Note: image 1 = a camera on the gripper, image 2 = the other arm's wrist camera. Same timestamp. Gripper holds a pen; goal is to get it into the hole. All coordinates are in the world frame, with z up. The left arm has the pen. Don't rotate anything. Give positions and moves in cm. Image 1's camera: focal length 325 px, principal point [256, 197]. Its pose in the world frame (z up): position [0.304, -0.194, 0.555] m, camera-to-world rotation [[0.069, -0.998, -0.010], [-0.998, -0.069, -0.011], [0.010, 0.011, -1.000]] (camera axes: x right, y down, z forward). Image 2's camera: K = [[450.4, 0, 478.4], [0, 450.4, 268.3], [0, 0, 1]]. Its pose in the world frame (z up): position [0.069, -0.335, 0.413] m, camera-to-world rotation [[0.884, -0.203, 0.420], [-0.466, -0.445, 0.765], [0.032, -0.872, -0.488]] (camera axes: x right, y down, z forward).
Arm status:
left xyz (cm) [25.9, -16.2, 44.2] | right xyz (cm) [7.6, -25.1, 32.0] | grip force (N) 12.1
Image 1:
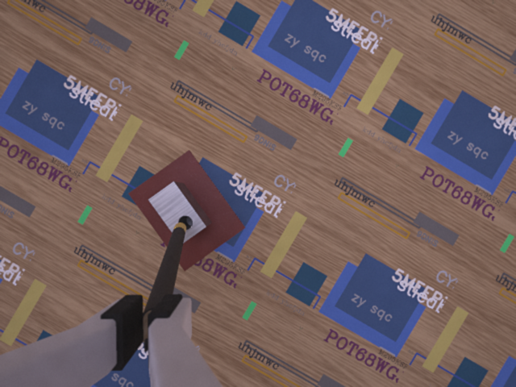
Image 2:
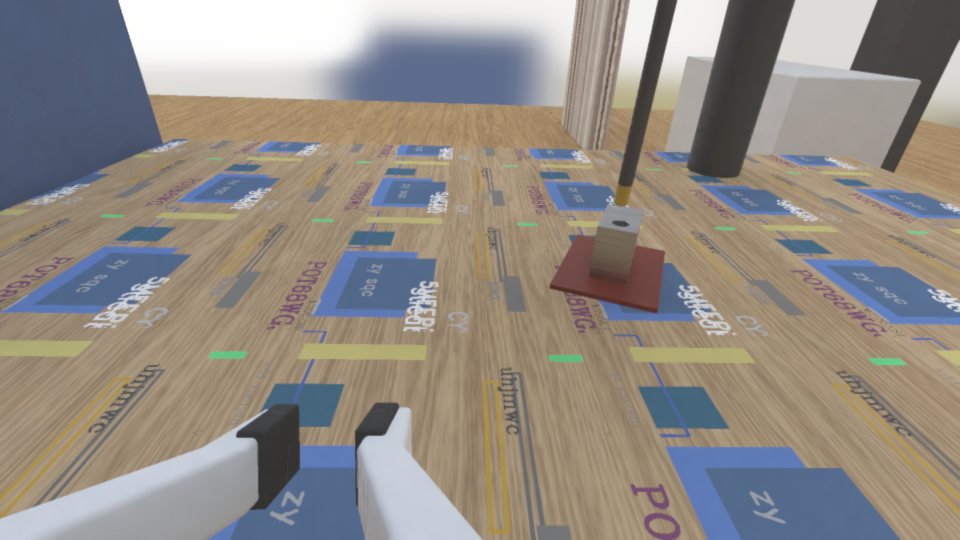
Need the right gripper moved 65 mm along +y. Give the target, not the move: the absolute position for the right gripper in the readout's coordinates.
[7.6, -18.6, 32.0]

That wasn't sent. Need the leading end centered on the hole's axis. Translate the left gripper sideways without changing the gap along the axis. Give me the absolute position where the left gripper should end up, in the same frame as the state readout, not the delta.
[26.2, -16.3, 44.2]
